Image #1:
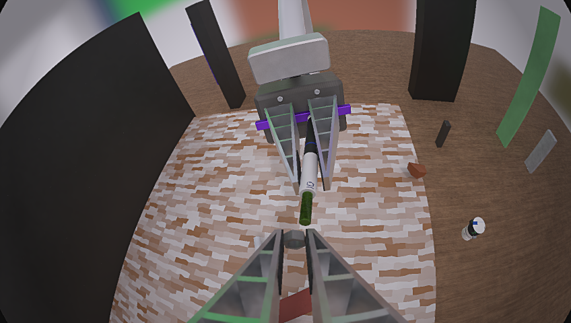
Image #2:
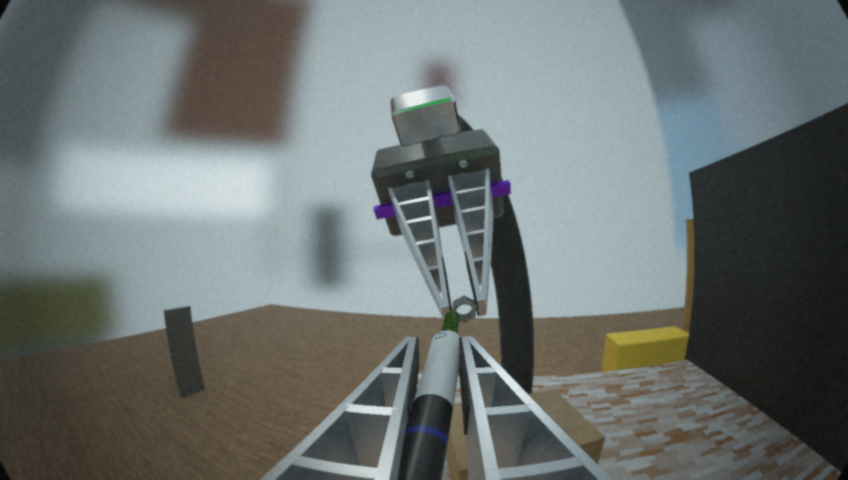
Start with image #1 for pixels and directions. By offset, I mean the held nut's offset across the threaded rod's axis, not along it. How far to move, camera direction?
2 mm toward the camera.
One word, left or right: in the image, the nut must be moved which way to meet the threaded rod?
right
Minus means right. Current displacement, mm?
4 mm
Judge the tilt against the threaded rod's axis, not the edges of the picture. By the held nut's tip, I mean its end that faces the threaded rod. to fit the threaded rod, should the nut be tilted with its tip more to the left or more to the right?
right
